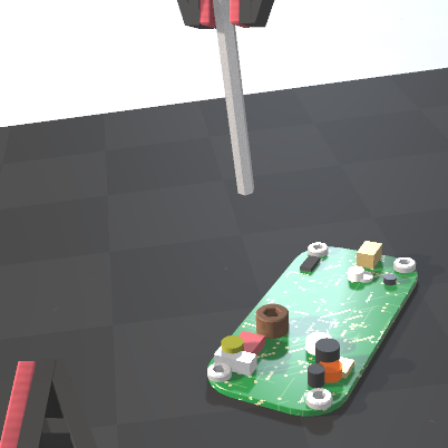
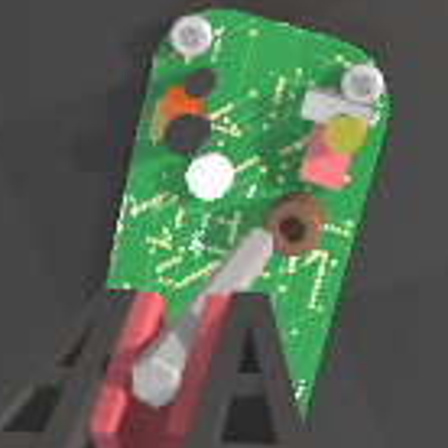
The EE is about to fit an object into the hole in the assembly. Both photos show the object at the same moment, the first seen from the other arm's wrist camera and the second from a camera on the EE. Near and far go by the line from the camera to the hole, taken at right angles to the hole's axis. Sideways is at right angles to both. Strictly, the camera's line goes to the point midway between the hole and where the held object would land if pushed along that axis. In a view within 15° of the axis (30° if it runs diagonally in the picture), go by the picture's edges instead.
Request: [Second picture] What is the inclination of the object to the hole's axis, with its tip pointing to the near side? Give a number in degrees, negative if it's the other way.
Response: -7
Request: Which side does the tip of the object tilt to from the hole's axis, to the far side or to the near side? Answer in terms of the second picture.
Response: Far side
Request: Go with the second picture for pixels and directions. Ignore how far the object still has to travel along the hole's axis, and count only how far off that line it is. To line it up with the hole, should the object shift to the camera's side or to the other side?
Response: the other side
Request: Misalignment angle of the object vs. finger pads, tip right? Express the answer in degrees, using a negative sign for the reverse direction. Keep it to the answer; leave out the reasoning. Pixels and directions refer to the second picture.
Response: -3
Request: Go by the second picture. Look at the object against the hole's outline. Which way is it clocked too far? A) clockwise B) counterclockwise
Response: B
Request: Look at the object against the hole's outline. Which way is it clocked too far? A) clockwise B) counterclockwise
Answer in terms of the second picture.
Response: B
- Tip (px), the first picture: (246, 191)
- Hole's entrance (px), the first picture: (272, 311)
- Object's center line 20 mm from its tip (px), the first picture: (237, 118)
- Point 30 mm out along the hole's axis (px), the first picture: (269, 219)
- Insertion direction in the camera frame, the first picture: [0.12, 0.81, 0.57]
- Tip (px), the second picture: (258, 243)
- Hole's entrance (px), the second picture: (290, 230)
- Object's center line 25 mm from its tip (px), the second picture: (222, 290)
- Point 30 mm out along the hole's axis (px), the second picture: (256, 295)
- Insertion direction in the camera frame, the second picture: [0.01, -0.32, 0.95]
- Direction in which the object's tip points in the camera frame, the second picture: [-0.03, -0.21, 0.98]
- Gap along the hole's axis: 4.43 cm
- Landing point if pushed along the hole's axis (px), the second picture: (309, 157)
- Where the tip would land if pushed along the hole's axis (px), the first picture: (253, 335)
